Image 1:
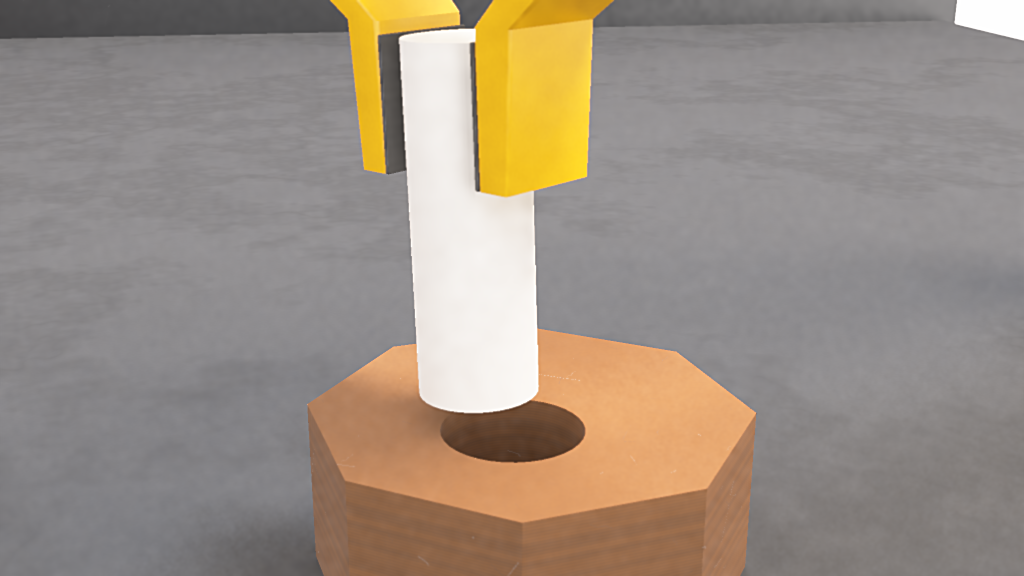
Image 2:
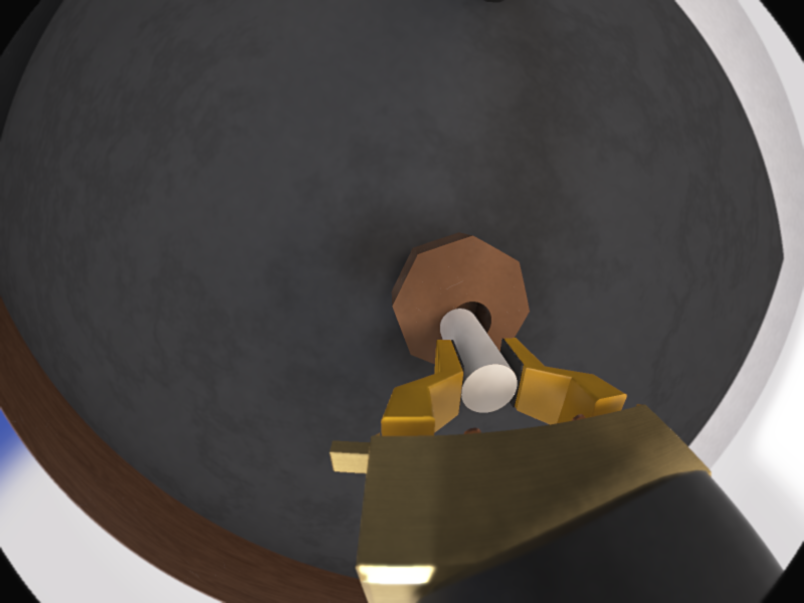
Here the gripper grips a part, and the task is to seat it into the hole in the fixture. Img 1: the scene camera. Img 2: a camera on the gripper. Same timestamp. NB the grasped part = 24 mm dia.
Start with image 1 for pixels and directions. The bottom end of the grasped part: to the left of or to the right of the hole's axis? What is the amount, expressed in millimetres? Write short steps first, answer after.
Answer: Leading end at [478, 388], hole at [512, 429]
Gap along the axis ≈ 5.9 mm
Pushed straight in, it lands at [479, 415]
Its miss has a component of 33.7 px left
Scale that way ≈ 4.98 px/mm
Offset = 33.7 / 4.98 = 6.8 mm
=> Left, 6.8 mm

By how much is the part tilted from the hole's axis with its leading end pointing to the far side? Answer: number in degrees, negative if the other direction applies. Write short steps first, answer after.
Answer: Leading end at [478, 388]
50 mm back along its center line: [468, 143]
If it were straight, that would be at [477, 144]
The difference has a component of 1.6 px to the far side
At about 1.15 px/mm, that's 1.6 / 1.15 = 1.4 mm
Its rear end leans asin(1.4 / 50) = 2° that way, so its leading end points to the near side
=> -2

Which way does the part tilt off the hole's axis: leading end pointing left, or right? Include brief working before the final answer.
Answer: Leading end at [478, 388]
50 mm back along its center line: [468, 143]
If it were straight, that would be at [477, 144]
The difference has a component of 8.3 px left
At about 5.3 px/mm, that's 8.3 / 5.3 = 1.6 mm
Its rear end leans asin(1.6 / 50) = 2° that way, so its leading end points right
=> Right

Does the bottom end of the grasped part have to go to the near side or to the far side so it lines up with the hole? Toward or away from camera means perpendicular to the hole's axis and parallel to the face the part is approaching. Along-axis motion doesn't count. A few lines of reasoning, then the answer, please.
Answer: Image 1: leading end at [478, 388], hole at [512, 429]
Image 2: leading end at [458, 326], hole at [470, 322]
Let g be the gap along the axis, d the offset away from image 1's camera, and s the offset to the right in image 1
s ≈ -6.8 mm
In image 1 it looks 8.0 mm out along the axis: 0.9 g + 0.43 d + 0.01 s = 8.0
In image 2 it looks -2.4 mm out along the axis: 0.44 g - 0.89 d - 0.1 s = -2.4
Solving: g = 5.9 mm, d = 6.4 mm
=> Near side
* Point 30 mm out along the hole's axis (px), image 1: [513, 286]
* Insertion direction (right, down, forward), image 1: [0.00, 0.95, 0.33]
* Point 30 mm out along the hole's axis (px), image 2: [484, 341]
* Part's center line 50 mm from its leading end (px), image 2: [478, 366]
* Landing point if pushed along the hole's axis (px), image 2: [456, 323]
